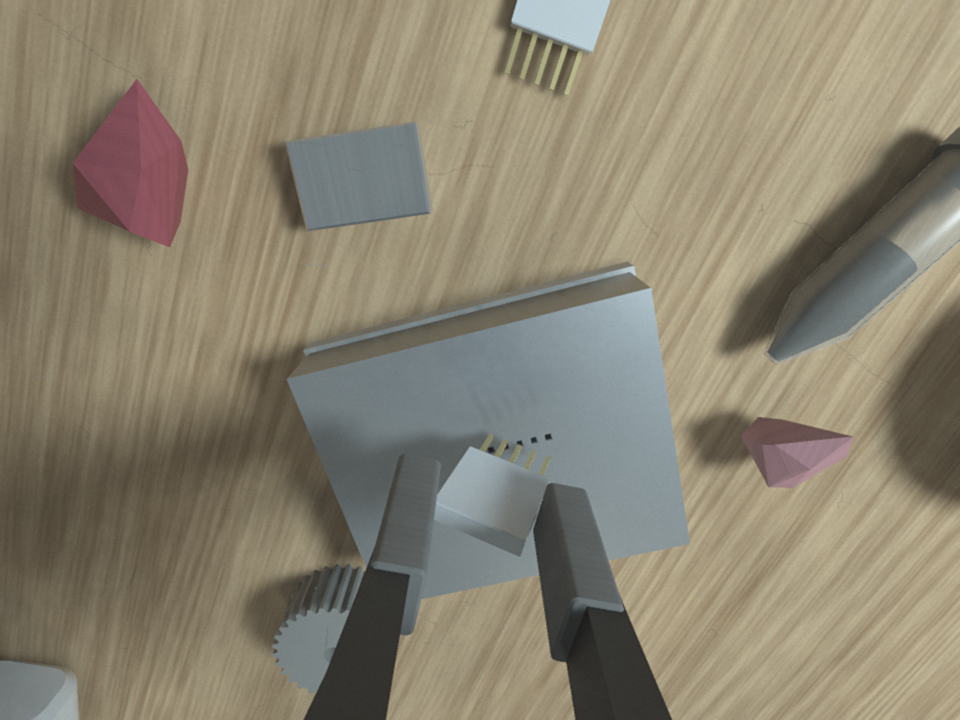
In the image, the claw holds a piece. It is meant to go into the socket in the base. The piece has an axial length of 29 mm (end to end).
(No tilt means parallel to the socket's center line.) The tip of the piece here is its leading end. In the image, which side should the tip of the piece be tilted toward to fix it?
Left
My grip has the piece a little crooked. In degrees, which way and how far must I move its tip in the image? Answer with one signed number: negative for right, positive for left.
20°
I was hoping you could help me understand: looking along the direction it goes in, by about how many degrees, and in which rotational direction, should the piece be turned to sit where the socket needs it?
27° counterclockwise
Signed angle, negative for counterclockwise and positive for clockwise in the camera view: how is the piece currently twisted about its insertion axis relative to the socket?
27°
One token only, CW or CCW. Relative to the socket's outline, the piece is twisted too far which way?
CW
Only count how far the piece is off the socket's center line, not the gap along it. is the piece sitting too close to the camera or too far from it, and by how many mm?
too close to the camera, 1.3 mm
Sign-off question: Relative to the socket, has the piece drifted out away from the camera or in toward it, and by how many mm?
In toward the camera, 1.3 mm
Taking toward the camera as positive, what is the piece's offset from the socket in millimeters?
1.3 mm
